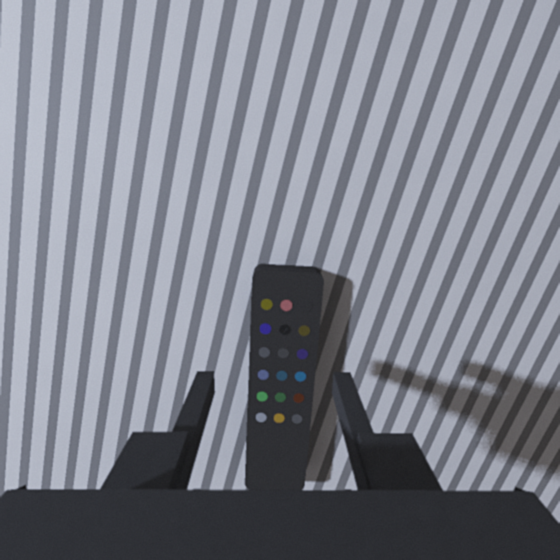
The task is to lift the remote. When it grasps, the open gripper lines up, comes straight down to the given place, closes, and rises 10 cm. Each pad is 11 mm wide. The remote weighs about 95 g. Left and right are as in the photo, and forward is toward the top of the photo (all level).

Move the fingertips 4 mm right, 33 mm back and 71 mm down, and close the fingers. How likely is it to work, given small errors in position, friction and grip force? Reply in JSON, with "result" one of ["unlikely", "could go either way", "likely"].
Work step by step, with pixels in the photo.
Open fingertips: (241, 365) and (319, 365)
Their height above the table: 5 mm
Way in: clear.
The fingers overlap it by 12 mm from their tips.
Width at the pads: 42 mm
Once gripped, the pads press on it head-on.
Weight: about 95 g
Center of mass: (280, 384), 12 mm horizontally from the middle of where it's gripped
The pads can hold that.
Answer: {"result": "likely"}

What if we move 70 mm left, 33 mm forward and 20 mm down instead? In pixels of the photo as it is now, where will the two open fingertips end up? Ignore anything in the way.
(71, 297) and (182, 299)

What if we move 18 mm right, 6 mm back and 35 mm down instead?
(259, 354) and (354, 355)
